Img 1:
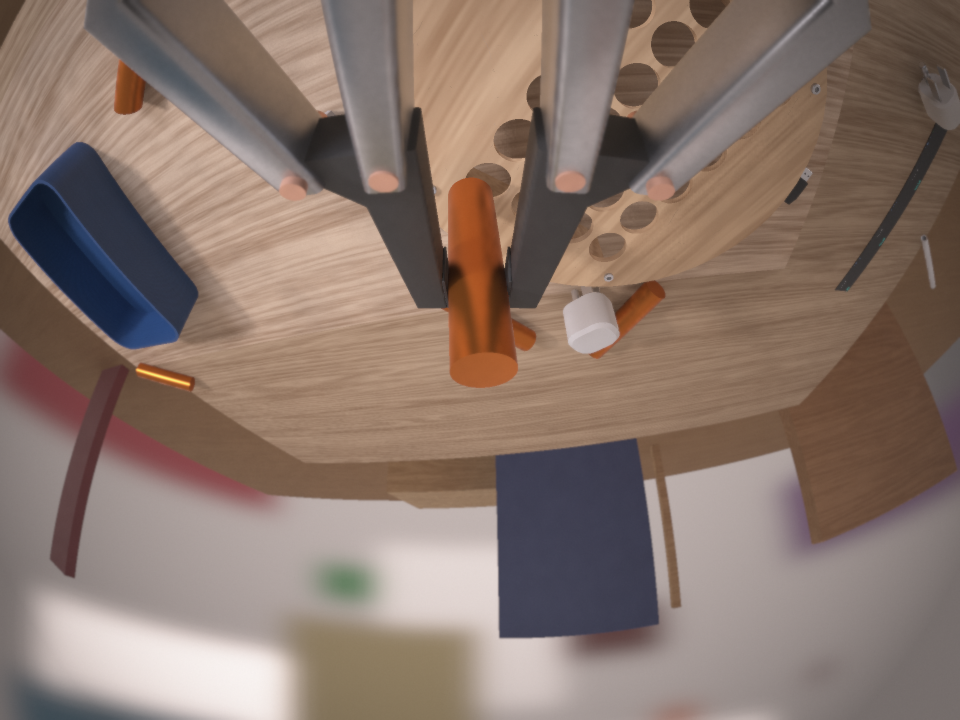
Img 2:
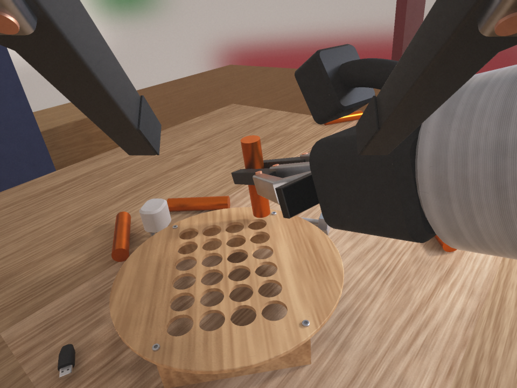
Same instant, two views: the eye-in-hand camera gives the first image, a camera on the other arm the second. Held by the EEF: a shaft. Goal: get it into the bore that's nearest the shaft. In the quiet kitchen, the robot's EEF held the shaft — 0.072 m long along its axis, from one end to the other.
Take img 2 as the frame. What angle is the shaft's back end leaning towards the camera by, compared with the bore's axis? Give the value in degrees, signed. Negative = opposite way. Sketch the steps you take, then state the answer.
Tip at [261, 212]
50 mm back along its center line: [254, 163]
If it were straight, that would be at [256, 162]
The difference has a component of 0.7 px towards the camera
At about 0.49 px/mm, that's 0.7 / 0.49 = 1.4 mm
Its back end leans asin(1.4 / 50) = 2° that way, so its tip points away from the camera
Answer: 2
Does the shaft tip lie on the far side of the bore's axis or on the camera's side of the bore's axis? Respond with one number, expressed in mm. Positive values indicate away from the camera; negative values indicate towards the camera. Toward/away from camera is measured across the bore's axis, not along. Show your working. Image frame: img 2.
Img 2: tip at [261, 212], bore at [256, 224]
Img 1: tip at [470, 196], bore at [488, 182]
Let g be the gap along the axis, d the offset away from img 2's camera, and s the offset to the right in img 2
s ≈ 5.4 mm
In img 2 it looks 9.8 mm out along the axis: 0.83 g + 0.56 d - 0.01 s = 9.8
In img 1 it looks -6.6 mm across the axis (right is positive): -0.59 d - 0.81 s = -6.6
Solving: g = 9.3 mm, d = 3.8 mm
Answer: 3.8
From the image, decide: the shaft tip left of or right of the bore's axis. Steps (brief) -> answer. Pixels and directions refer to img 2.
Tip at [261, 212], bore at [256, 224]
Gap along the axis ≈ 9.3 mm
Pushed straight in, it lands at [262, 221]
Its miss has a component of 5.9 px right
Scale that way ≈ 1.09 px/mm
Offset = 5.9 / 1.09 = 5.4 mm
Answer: Right
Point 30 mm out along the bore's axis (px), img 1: [490, 231]
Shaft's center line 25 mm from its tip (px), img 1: [473, 240]
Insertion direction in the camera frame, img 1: [-0.01, -0.83, 0.56]
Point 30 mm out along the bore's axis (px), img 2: [253, 195]
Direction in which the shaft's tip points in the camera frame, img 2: [0.13, 0.85, 0.51]
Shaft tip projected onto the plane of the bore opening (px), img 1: [470, 183]
